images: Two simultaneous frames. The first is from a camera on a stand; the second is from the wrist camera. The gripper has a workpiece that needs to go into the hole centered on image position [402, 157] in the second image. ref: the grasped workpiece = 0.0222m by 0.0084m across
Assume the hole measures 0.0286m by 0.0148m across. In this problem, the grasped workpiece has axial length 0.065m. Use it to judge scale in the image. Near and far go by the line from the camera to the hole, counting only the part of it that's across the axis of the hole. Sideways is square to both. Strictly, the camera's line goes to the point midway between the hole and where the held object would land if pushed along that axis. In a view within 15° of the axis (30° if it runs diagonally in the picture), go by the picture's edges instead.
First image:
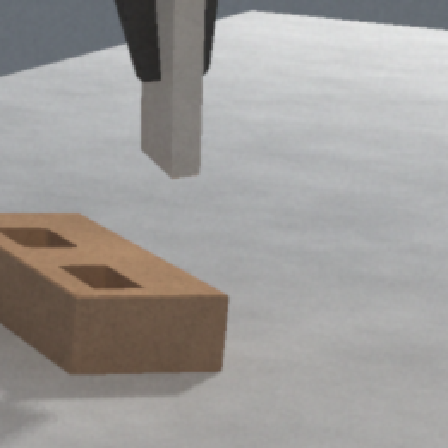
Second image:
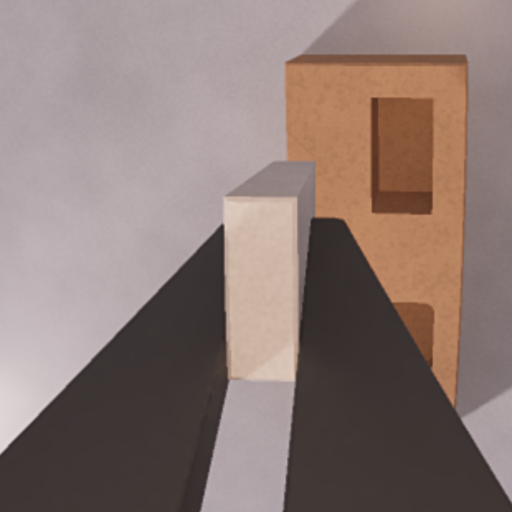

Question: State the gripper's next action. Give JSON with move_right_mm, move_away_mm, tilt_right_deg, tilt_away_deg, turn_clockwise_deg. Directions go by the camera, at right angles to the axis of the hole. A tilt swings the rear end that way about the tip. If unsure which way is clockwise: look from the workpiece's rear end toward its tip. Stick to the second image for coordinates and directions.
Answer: {"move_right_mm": 15.8, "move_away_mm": -12.9, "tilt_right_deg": -3, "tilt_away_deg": 13, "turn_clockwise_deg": 0}
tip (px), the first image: [169, 163]
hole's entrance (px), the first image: [100, 276]
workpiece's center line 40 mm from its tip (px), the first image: [172, 21]
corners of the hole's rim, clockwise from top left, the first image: [56, 265], [106, 265], [145, 288], [94, 289]
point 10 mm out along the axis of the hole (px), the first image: [103, 240]
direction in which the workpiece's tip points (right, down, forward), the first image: [0.01, 0.88, 0.47]
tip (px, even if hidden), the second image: [295, 214]
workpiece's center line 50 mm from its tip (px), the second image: [272, 265]
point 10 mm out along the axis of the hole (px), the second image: [399, 167]
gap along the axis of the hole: 30 mm
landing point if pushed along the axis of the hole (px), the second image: [320, 176]
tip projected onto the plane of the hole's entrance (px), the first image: [160, 272]
